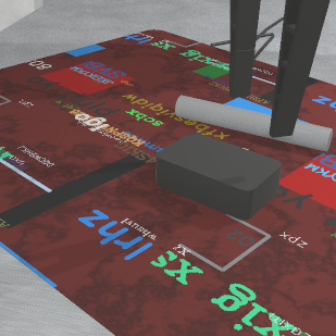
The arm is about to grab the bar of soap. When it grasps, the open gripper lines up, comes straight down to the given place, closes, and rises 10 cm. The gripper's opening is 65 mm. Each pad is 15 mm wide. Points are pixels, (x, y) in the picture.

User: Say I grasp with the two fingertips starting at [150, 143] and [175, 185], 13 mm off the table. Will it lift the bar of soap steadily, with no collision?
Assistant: No.
